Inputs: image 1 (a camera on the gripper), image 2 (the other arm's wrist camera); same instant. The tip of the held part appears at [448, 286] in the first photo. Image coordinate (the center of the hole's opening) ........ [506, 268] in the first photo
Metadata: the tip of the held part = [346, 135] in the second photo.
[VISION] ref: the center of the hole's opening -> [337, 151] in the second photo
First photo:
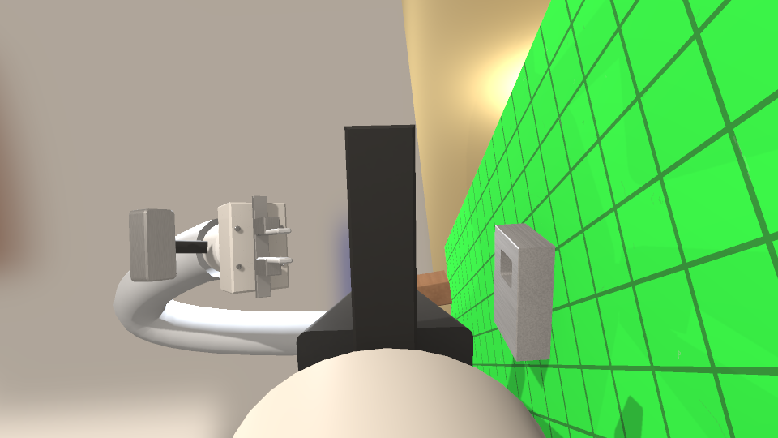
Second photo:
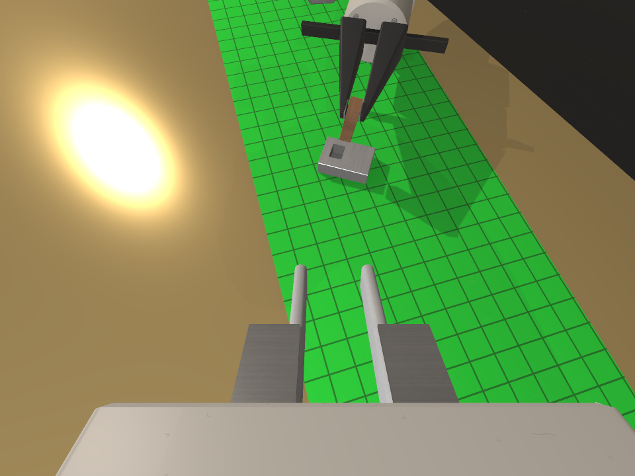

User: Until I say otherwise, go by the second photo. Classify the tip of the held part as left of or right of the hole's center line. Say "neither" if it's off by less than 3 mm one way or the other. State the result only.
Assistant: right
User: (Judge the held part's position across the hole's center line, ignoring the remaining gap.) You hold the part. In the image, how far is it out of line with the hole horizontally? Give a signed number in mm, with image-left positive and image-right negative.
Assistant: -6 mm
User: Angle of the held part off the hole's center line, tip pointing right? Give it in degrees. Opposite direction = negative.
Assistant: -7
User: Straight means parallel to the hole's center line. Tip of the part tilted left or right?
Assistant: Left
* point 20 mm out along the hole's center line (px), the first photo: [457, 271]
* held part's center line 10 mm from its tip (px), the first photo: [424, 290]
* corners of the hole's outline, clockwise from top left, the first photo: [500, 248], [512, 261], [511, 289], [500, 274]
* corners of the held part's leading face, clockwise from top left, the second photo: [342, 127], [353, 130], [350, 142], [338, 139]
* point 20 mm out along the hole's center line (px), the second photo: [338, 136]
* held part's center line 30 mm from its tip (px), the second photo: [353, 109]
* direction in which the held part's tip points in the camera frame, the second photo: [-0.12, 0.39, 0.91]
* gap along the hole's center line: 24 mm
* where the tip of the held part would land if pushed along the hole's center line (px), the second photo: [343, 153]
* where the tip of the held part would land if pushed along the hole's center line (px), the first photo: [505, 282]
